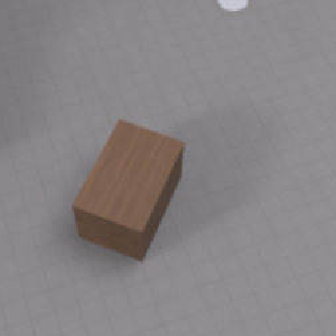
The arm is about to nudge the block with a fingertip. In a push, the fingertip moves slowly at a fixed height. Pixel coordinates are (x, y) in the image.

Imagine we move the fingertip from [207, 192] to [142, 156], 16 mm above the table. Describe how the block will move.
It slides, and turns counterclockwise by about 45° (seen from above).
